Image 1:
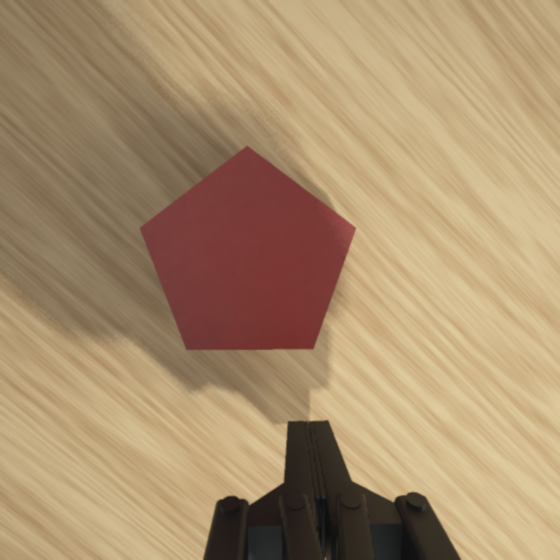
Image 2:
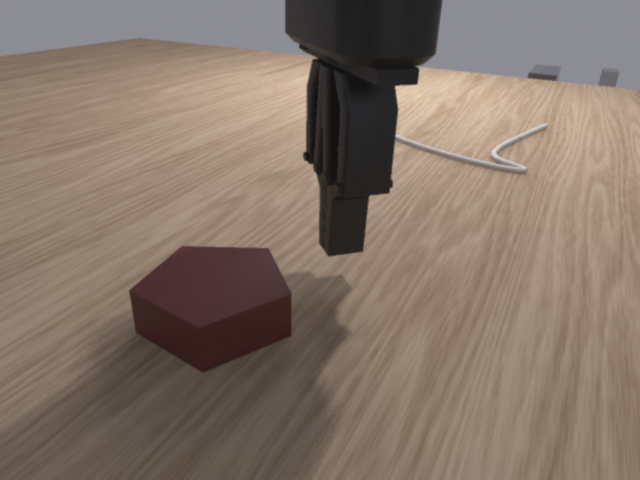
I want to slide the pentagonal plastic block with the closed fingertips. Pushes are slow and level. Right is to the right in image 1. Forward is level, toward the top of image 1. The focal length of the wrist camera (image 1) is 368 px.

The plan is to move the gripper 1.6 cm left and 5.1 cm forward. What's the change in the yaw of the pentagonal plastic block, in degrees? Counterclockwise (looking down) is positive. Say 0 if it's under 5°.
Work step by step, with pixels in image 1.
The push goes from (308, 444) to (260, 299).
In image 1, it goes mostly up.
The center of mass is at (251, 259).
The push's line passes through the center of mass.
Pushing up, through the center of mass, slides it with almost no turn.
Answer: 0
